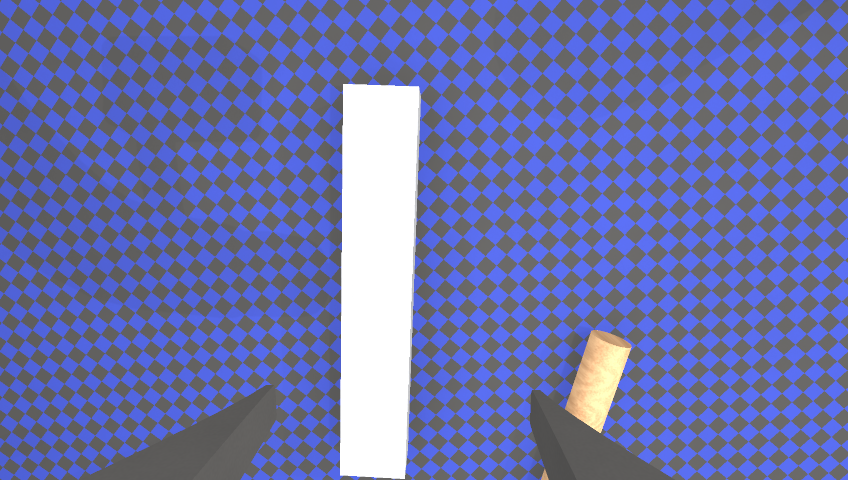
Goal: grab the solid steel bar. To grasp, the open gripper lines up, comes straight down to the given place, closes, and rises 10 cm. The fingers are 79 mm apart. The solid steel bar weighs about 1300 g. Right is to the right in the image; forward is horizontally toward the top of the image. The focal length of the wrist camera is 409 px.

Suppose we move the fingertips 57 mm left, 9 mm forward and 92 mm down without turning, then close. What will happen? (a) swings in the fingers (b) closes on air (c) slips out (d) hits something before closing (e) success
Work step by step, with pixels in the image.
Open fingertips: (236, 289) and (383, 291)
Their height above the table: 11 mm
Way in: a finger hits the solid steel bar at (379, 289).
Answer: d
